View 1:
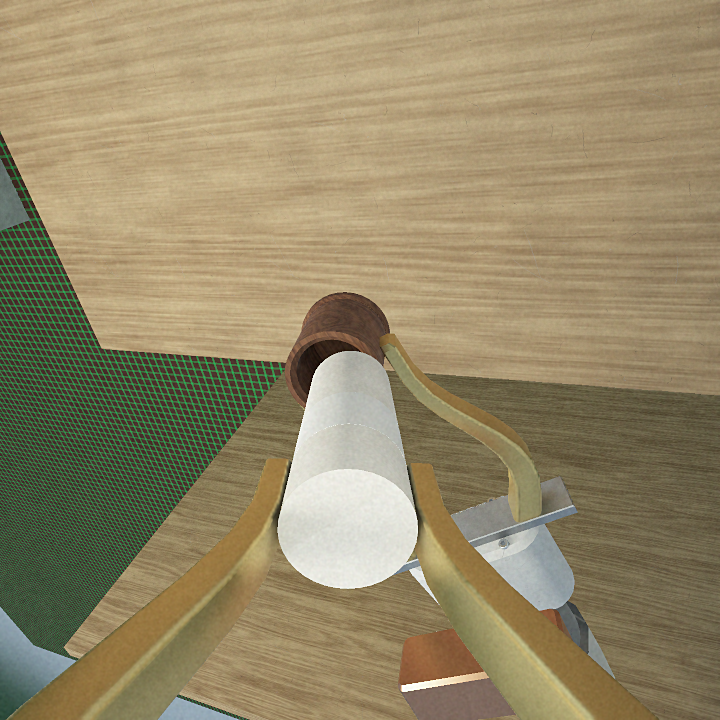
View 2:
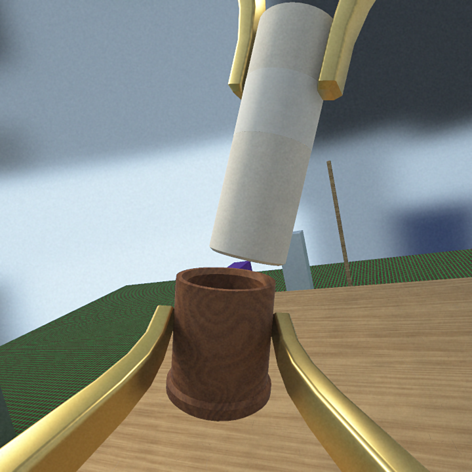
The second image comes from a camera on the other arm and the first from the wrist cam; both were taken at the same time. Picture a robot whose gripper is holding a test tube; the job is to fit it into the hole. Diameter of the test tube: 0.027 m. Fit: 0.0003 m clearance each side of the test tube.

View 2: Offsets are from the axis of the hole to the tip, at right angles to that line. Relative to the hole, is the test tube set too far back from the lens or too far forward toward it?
Too far forward toward the lens, 3.0 mm.

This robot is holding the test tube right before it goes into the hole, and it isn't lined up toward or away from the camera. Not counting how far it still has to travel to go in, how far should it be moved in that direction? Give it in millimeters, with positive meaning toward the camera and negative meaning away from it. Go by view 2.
-3.0 mm

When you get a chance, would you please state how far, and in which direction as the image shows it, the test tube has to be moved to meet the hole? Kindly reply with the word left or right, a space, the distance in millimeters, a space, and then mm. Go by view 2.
left 6.7 mm

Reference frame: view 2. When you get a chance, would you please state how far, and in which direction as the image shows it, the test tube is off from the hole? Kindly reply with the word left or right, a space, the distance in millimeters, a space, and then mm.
right 6.7 mm

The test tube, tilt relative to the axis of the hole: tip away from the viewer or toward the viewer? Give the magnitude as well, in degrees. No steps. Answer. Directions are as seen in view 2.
Toward, 4°

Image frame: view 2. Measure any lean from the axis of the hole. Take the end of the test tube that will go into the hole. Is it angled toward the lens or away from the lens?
Toward the lens
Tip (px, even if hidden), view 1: (350, 387)
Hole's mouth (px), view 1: (333, 377)
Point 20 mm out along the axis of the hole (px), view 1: (324, 404)
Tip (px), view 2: (246, 257)
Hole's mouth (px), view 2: (226, 277)
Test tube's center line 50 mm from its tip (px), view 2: (278, 114)
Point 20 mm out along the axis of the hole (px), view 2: (229, 221)
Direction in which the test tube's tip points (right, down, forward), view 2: [-0.22, 0.98, 0.03]
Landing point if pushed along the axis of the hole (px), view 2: (244, 280)
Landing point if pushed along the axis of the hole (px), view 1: (353, 376)

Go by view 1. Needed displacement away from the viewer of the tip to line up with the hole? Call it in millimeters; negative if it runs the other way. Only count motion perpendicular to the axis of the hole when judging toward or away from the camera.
2.2

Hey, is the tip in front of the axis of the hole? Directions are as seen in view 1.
Yes
